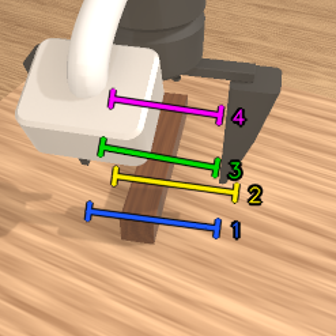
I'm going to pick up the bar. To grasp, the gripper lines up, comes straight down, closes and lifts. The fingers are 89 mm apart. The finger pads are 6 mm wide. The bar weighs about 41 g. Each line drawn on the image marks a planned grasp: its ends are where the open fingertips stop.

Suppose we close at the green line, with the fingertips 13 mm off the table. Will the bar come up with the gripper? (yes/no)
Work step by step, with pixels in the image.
Open fingertips: [101, 147] and [216, 167]
Way in: clear.
The fingers overlap it by 8 mm from their tips.
Width at the pads: 22 mm
Once gripped, the pads press on it about 5° from head-on.
Weight: about 41 g
Center of mass: [158, 159], 1 mm horizontally from the middle of where it's gripped
The pads can hold that.
Answer: yes
